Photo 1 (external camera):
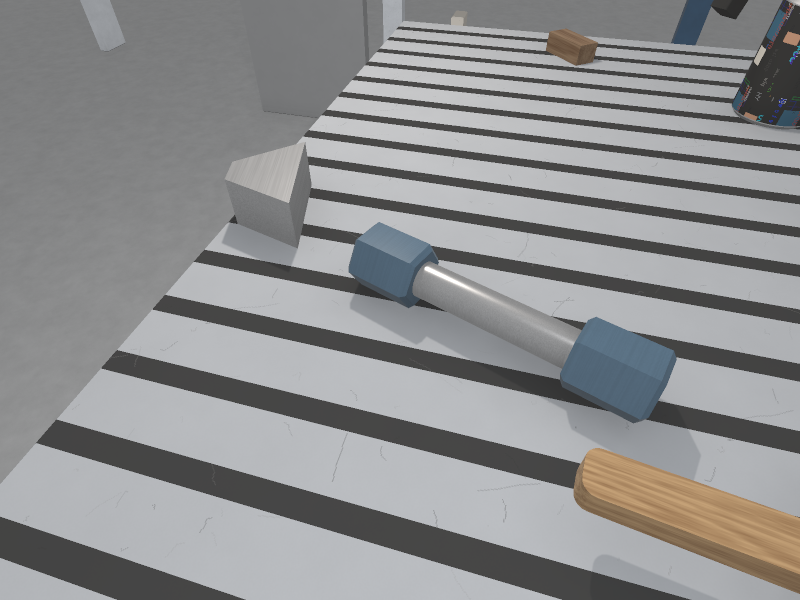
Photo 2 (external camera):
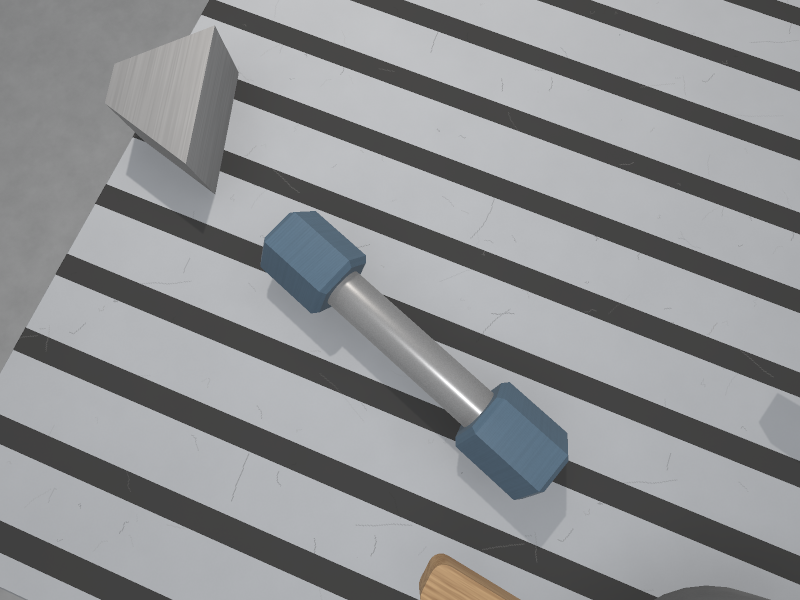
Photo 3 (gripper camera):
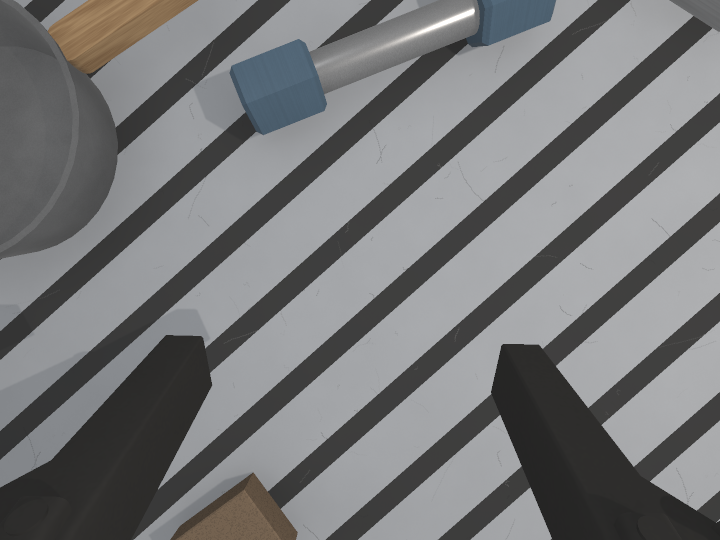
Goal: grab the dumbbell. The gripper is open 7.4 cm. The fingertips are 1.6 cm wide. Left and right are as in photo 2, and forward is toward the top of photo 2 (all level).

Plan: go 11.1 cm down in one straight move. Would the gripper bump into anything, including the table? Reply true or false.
false
